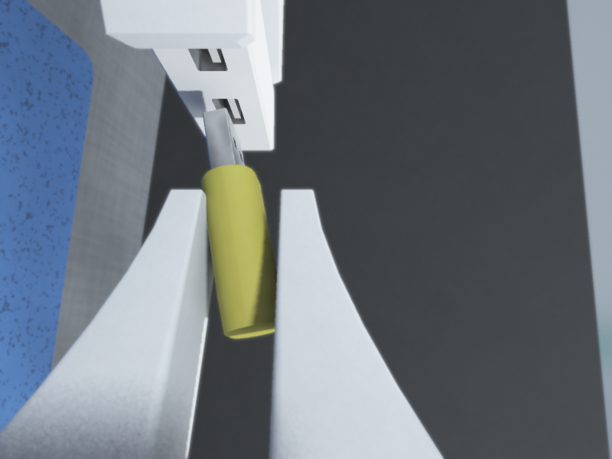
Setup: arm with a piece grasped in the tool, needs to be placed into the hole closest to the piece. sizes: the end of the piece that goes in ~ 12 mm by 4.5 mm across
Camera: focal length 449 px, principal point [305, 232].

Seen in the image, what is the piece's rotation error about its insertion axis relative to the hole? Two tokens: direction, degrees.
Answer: anticlockwise 3
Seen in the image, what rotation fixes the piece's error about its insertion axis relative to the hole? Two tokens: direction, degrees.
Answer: clockwise 3
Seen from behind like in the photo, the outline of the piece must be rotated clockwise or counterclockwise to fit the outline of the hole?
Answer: clockwise
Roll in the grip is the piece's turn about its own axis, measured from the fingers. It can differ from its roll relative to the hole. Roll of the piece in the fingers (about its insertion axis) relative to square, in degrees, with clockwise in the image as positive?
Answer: -4°
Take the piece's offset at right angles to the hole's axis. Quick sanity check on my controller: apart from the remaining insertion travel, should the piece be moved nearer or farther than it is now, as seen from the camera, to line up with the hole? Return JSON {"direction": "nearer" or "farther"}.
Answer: {"direction": "farther"}
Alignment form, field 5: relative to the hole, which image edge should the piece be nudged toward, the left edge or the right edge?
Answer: Right edge
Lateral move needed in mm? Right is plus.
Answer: 1 mm
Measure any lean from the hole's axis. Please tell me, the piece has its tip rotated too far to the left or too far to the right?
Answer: Too far to the left.
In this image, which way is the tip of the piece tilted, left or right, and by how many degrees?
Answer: Left, 10 degrees
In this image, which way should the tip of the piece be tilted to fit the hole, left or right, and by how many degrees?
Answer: Right, 10 degrees
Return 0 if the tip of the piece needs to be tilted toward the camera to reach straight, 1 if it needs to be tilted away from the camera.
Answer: 0
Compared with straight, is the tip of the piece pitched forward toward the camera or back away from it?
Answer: The tip is pitched back away from the camera.
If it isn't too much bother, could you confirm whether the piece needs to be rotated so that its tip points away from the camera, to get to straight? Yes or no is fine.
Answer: No
